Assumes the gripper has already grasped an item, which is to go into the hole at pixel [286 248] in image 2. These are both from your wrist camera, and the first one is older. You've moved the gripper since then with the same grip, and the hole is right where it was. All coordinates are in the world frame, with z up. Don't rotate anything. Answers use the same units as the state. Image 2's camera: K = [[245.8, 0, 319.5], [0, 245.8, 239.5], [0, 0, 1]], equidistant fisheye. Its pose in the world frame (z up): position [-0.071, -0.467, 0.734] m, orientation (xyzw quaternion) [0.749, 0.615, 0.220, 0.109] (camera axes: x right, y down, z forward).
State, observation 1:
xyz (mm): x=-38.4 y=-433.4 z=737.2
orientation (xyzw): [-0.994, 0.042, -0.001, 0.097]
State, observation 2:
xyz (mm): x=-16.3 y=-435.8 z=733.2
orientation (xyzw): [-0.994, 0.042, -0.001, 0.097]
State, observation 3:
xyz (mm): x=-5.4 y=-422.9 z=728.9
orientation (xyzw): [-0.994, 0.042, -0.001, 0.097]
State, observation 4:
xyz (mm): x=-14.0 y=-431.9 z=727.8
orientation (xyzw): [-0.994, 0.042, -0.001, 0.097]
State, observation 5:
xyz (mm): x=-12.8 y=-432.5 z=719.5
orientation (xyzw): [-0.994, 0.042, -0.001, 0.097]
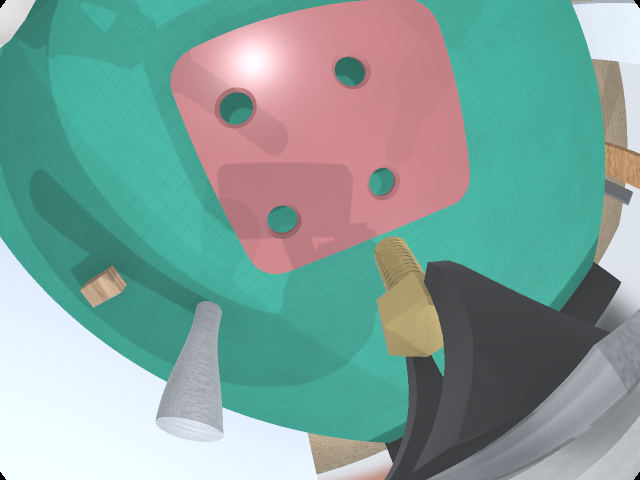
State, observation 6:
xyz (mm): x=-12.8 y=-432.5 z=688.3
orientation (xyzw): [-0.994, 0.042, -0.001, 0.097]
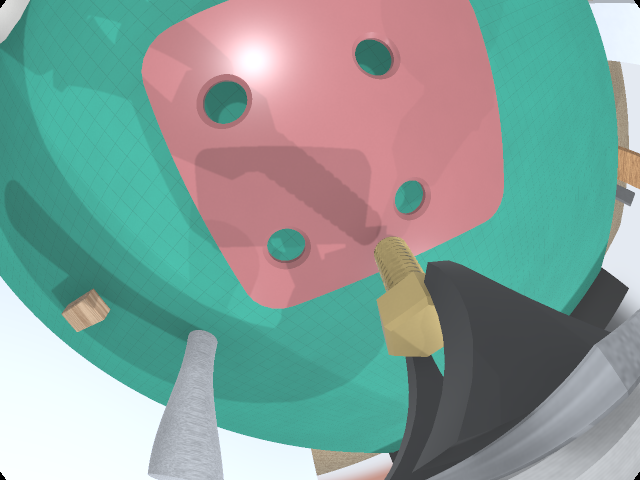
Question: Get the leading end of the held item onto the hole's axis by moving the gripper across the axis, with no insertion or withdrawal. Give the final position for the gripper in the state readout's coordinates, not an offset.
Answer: x=-21.9 y=-476.5 z=688.3
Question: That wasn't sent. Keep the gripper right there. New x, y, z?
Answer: x=-12.8 y=-432.5 z=688.3
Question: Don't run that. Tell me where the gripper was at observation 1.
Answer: x=-38.4 y=-433.4 z=737.2
